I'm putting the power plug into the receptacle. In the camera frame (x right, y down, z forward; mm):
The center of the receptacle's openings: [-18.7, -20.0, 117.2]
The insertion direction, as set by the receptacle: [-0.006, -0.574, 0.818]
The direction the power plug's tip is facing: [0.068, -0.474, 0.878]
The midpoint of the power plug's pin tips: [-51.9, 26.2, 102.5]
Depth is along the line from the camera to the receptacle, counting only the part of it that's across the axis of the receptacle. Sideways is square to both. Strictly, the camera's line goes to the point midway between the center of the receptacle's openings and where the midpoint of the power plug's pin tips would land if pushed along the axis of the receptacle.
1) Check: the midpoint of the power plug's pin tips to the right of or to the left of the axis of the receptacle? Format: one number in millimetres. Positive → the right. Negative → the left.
-15.8

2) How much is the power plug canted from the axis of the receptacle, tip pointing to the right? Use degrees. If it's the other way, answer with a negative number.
7

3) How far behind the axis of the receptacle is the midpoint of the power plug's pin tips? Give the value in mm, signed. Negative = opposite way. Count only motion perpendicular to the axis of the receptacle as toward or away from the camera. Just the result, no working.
41.6

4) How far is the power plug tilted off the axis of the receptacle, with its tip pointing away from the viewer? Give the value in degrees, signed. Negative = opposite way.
4
